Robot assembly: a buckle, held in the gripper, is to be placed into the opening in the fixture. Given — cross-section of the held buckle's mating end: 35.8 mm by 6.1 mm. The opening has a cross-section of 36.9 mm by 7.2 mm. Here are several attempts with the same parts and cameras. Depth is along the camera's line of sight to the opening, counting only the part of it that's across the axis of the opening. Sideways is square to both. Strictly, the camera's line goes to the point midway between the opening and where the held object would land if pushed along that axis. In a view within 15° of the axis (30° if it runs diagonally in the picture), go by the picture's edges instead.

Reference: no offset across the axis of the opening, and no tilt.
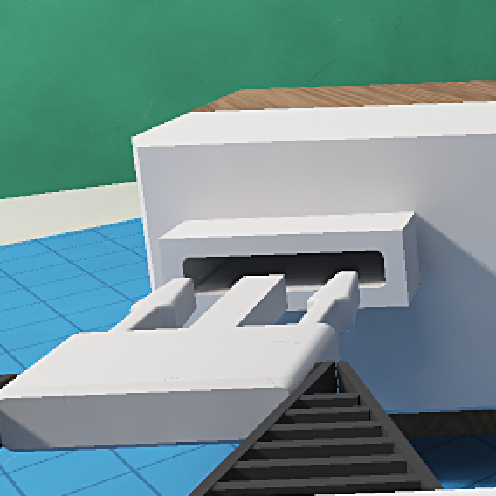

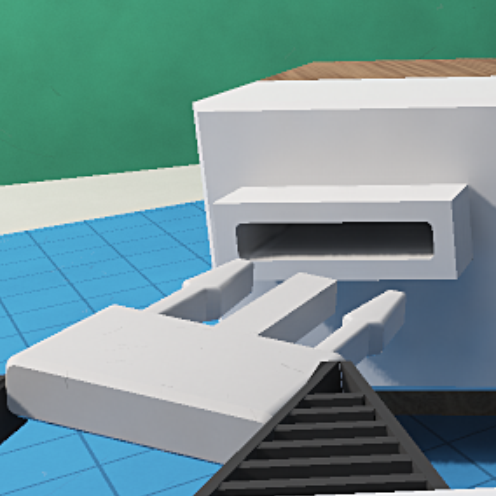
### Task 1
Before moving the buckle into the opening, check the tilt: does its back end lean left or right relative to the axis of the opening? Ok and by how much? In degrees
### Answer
7° left

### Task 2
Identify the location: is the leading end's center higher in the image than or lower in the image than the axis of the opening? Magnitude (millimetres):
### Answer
6.2 mm lower

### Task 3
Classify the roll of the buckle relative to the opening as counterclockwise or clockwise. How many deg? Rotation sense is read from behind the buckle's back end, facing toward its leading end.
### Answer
10° clockwise
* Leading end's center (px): (318, 291)
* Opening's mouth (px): (334, 241)

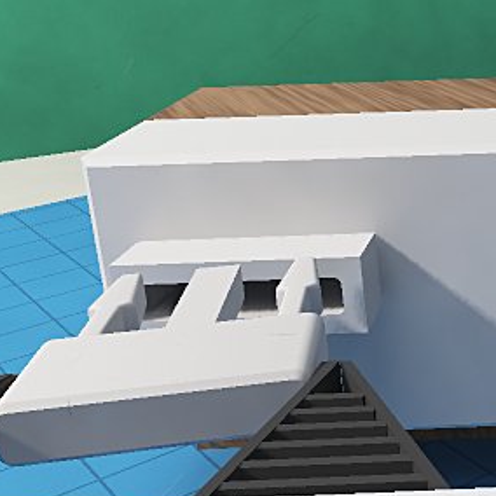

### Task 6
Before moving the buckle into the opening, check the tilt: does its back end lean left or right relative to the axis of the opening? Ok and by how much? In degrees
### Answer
10° right

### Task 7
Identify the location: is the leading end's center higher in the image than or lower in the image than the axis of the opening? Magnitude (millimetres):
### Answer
5.6 mm higher

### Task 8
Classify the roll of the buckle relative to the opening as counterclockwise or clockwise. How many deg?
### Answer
0°
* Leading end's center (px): (221, 282)
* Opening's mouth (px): (239, 299)

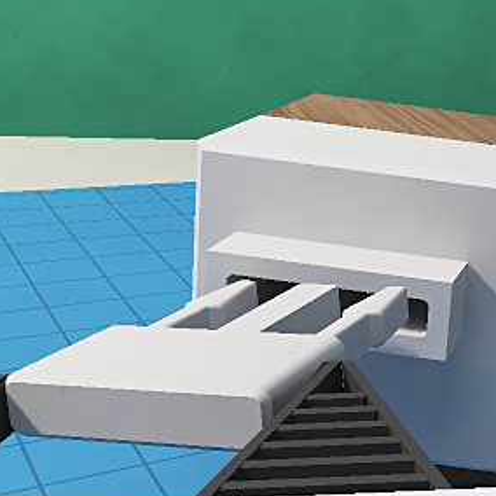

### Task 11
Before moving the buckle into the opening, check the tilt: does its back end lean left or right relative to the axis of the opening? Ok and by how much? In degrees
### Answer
9° left

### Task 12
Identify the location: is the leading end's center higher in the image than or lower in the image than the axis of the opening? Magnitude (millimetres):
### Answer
2.4 mm higher

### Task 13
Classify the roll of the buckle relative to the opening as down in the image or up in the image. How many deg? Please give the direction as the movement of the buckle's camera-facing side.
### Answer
9° up
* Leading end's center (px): (322, 300)
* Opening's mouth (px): (326, 305)

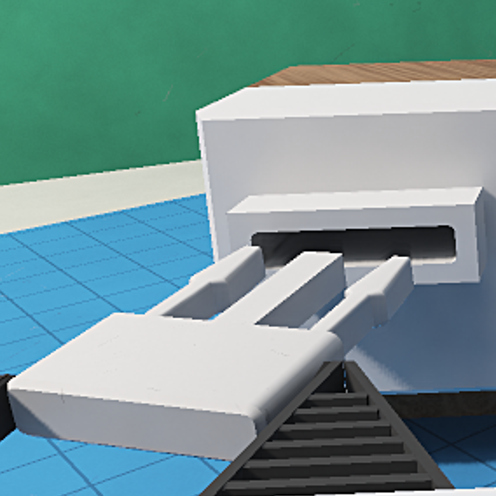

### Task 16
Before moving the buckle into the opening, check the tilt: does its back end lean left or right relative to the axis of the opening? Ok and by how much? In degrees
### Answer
16° left

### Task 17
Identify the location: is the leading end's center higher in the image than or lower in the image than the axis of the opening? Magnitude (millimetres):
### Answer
0.4 mm lower

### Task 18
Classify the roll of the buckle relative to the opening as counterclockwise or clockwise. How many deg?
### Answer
0°
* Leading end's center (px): (327, 267)
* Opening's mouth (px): (354, 247)

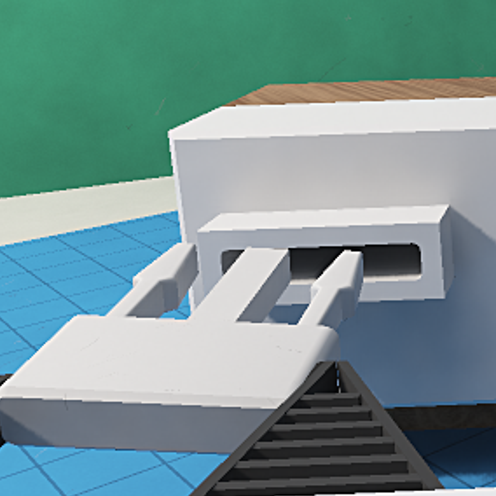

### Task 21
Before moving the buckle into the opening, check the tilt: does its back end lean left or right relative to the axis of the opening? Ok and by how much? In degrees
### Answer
1° left

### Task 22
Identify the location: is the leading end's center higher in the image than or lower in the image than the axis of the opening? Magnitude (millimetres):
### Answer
4.3 mm higher

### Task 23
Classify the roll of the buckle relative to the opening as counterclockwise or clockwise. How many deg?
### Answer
5° clockwise
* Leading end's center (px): (270, 263)
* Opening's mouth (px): (321, 265)

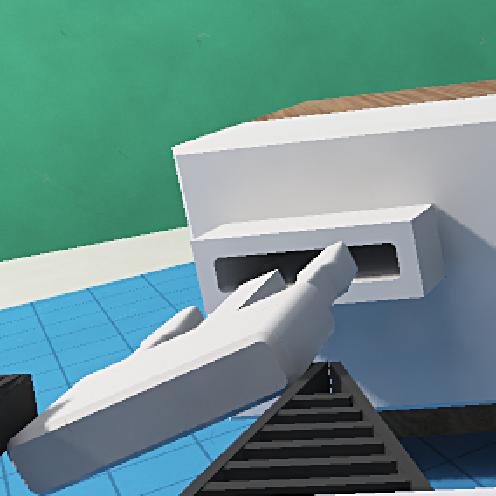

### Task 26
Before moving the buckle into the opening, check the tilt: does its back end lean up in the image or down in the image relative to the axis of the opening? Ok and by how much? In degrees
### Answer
6° down

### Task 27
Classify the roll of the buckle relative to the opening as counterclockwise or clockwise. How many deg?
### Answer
16° counterclockwise
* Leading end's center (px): (268, 291)
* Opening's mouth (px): (305, 268)

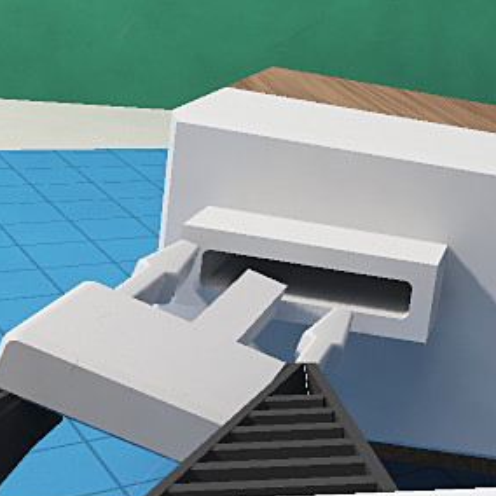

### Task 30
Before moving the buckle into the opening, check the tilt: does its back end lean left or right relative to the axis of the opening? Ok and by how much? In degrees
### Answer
1° left

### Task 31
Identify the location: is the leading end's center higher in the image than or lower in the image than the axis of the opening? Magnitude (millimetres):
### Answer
0.6 mm lower

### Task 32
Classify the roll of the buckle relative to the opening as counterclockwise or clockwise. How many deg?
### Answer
15° clockwise
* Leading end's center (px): (262, 291)
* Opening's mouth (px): (306, 284)
